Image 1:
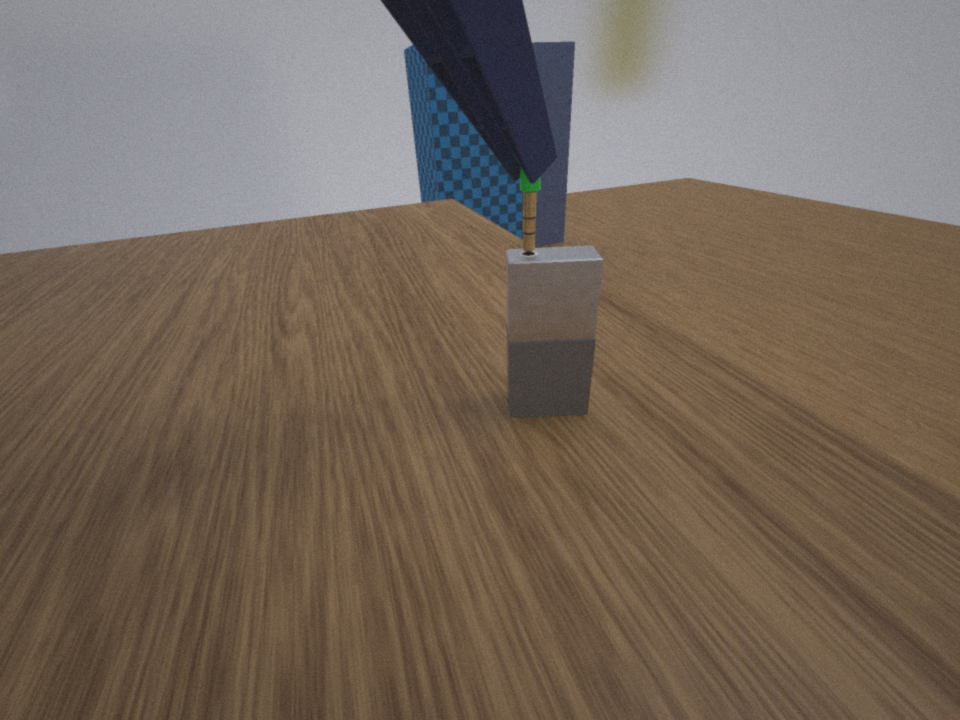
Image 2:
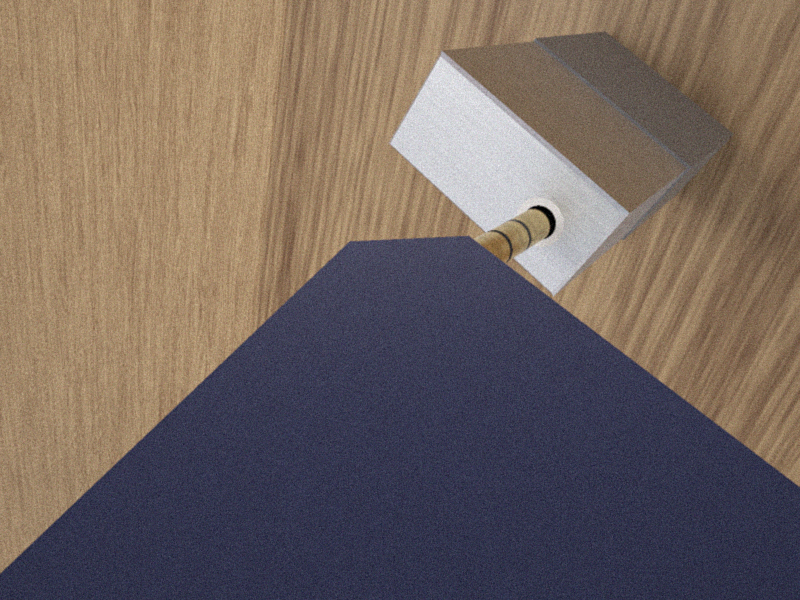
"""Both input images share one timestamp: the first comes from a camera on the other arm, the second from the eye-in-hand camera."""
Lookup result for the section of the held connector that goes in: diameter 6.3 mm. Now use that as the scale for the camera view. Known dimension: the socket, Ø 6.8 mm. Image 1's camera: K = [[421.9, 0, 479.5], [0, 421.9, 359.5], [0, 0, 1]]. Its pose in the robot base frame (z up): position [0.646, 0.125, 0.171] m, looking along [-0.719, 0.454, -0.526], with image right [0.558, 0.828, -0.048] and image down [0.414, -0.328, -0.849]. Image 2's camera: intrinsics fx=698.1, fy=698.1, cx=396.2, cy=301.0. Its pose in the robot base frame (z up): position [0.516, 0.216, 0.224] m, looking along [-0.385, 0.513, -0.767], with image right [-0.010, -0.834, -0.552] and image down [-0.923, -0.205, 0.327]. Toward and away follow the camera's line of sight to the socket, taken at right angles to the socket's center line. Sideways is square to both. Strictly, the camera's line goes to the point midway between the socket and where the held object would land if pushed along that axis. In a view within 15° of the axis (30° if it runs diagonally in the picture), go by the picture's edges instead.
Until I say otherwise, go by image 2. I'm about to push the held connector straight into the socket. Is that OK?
Yes. It's lined up and straight, so guide it straight in.
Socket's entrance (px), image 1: (528, 253)
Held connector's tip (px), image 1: (528, 250)
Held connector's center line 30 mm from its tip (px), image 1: (530, 189)
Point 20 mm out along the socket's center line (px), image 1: (529, 214)
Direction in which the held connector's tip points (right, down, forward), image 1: [0.04, 0.86, 0.51]
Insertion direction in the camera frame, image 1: [0.05, 0.85, 0.53]
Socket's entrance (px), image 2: (539, 222)
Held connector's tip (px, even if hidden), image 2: (535, 224)
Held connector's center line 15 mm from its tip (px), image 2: (499, 245)
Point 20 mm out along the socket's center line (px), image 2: (493, 250)
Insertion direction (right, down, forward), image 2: [0.55, -0.33, 0.77]
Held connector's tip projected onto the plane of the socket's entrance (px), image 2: (539, 222)
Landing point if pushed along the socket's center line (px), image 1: (528, 253)
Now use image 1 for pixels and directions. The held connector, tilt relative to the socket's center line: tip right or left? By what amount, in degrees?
Left, 1°
